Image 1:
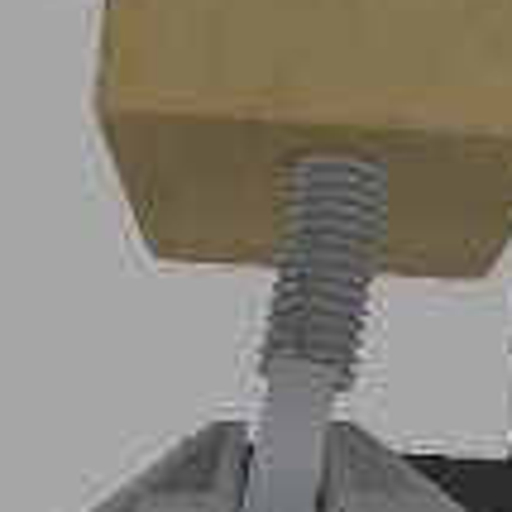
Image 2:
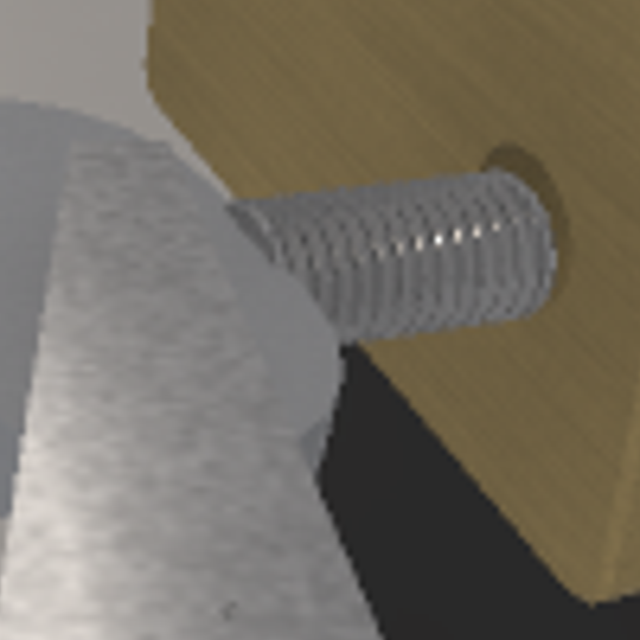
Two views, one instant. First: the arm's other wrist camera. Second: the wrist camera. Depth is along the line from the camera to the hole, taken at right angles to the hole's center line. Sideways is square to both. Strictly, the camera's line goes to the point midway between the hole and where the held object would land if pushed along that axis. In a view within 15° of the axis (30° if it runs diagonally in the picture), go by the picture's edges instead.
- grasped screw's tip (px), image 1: (343, 170)
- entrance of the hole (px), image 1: (330, 162)
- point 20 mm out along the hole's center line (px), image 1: (317, 359)
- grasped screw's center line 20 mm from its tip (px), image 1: (308, 363)
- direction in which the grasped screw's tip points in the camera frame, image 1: [0.18, -0.95, 0.25]
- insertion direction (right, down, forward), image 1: [0.06, -0.97, 0.22]
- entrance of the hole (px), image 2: (522, 224)
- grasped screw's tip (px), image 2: (511, 243)
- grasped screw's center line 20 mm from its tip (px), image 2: (262, 275)
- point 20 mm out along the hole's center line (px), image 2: (263, 278)
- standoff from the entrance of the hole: 1 mm
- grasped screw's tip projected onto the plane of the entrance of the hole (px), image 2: (519, 241)
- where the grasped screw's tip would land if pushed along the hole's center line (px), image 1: (344, 163)
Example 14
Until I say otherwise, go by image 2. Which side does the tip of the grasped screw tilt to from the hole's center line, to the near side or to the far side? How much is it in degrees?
far side, 6°
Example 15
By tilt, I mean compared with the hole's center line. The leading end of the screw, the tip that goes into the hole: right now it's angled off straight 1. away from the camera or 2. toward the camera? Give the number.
1
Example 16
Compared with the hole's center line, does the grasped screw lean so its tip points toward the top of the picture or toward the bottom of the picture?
down
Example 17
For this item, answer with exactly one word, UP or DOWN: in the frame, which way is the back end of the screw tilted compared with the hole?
UP
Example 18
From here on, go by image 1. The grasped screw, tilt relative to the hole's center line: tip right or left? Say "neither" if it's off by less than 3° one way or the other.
right
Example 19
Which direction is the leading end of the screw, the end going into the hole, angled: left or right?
right
